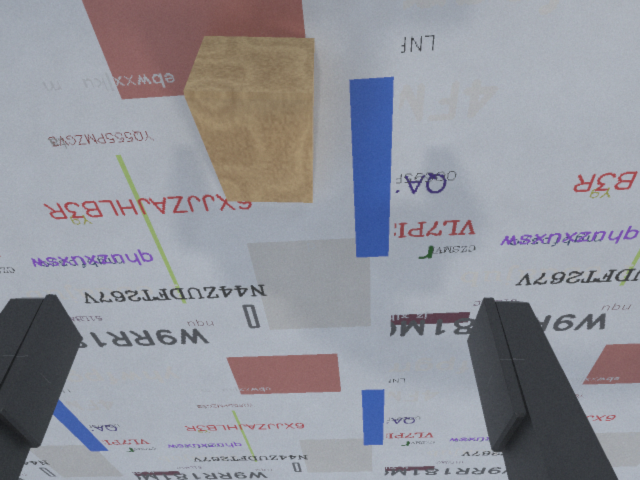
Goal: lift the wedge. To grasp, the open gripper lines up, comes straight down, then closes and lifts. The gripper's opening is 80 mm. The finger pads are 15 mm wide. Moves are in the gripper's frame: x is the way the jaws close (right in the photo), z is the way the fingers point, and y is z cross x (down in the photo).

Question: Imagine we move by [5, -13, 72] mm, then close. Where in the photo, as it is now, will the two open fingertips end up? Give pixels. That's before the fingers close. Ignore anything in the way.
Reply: [162, 76] and [449, 77]

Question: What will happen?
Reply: It's held firmly, and lifts cleanly.
